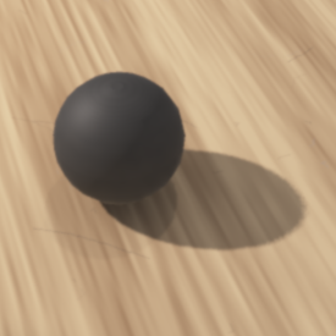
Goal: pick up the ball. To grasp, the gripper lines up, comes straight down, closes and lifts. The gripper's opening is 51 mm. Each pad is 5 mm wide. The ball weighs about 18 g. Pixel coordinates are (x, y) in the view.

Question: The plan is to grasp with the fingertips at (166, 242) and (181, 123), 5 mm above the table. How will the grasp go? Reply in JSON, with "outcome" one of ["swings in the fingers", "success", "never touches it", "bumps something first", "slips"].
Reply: {"outcome": "slips"}
